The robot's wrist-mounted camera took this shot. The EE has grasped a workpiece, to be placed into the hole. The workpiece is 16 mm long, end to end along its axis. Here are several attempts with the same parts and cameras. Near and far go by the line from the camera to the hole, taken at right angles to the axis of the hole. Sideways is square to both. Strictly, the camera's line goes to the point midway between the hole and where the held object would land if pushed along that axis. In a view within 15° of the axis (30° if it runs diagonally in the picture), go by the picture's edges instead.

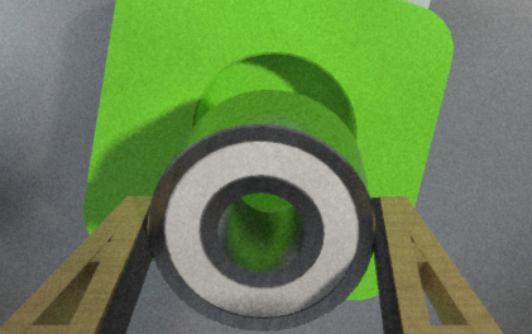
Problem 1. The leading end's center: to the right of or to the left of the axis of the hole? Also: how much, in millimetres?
1.2 mm right
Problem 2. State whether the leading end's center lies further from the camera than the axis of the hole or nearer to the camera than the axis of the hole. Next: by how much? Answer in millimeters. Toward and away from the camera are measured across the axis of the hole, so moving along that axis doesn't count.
1.8 mm further

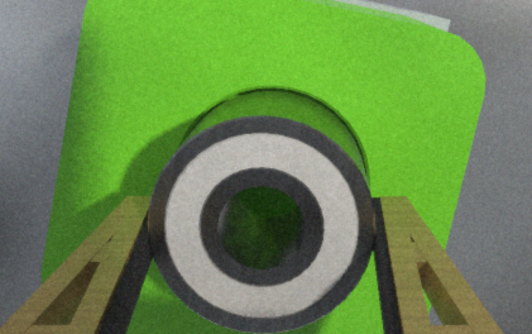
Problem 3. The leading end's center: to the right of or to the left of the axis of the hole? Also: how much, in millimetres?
0.0 mm
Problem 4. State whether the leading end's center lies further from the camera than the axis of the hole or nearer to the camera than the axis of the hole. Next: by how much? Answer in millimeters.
0.0 mm

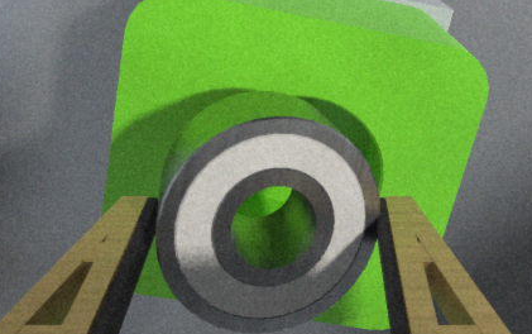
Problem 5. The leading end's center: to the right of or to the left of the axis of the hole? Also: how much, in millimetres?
7.1 mm left
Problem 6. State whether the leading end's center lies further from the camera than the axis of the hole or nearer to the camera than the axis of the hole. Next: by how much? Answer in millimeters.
5.1 mm nearer

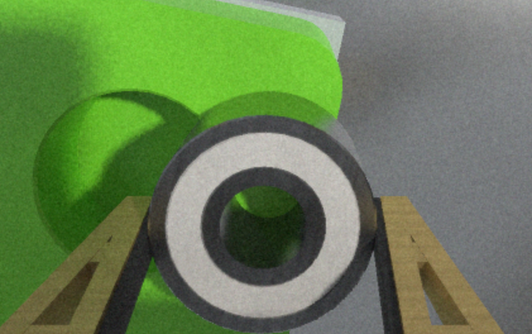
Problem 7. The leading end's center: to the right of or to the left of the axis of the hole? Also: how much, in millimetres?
20.7 mm right
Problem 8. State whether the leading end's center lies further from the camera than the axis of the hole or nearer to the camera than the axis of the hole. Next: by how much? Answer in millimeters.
11.5 mm nearer

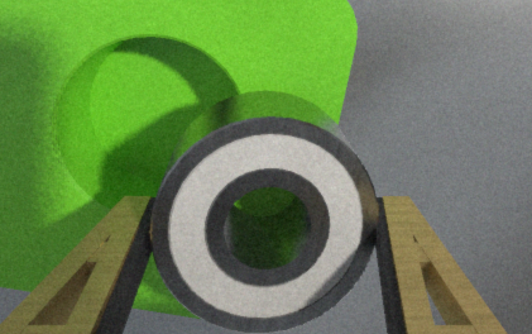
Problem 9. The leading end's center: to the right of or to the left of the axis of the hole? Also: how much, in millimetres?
21.4 mm right

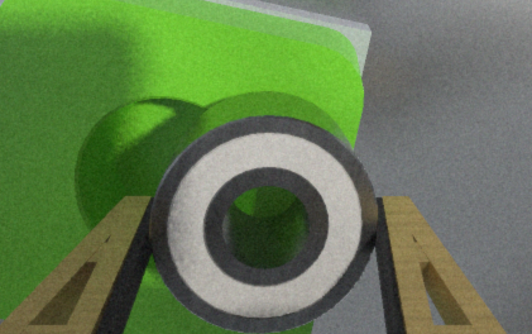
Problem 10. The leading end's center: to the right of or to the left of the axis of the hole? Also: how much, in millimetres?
19.3 mm right
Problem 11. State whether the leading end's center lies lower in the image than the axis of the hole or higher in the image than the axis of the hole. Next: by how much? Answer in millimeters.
3.1 mm higher

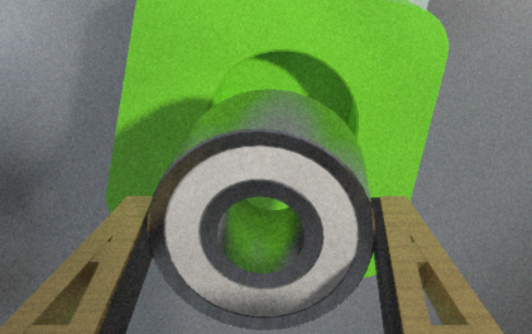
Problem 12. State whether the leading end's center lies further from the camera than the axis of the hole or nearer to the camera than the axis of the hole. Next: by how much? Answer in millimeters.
0.3 mm further

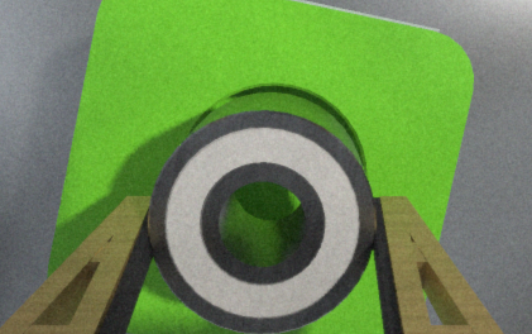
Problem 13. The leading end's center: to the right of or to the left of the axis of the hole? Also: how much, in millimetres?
0.2 mm left
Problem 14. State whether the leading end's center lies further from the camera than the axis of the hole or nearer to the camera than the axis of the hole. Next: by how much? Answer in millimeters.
0.1 mm further
